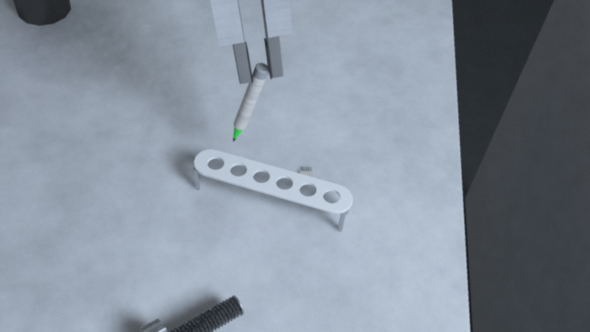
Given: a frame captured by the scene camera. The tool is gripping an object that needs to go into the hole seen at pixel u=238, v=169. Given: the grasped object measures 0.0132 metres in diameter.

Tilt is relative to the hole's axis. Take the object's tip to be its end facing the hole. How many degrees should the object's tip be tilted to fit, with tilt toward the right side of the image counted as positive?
16°
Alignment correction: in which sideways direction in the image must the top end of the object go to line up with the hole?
Left
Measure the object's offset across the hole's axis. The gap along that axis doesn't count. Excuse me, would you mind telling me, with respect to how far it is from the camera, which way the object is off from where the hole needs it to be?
Too far from the camera
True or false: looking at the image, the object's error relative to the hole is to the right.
False
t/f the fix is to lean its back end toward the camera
true
